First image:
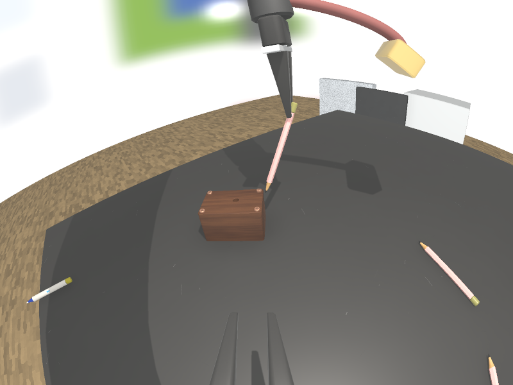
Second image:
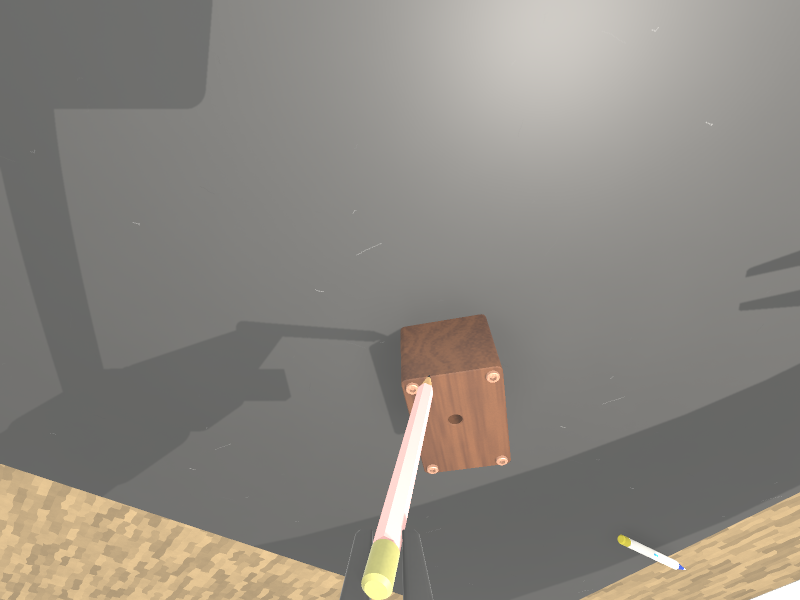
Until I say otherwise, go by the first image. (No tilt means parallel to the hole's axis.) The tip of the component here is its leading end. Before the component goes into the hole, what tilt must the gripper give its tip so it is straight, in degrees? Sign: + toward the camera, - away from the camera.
-3.3°
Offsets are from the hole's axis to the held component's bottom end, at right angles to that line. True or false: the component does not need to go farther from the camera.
True
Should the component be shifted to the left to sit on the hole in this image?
Yes
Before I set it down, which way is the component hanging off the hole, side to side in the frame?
Right
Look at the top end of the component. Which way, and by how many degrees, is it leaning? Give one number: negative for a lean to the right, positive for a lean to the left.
-21.4°
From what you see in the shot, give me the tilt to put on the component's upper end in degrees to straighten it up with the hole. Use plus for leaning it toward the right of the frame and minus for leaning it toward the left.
-21.4°
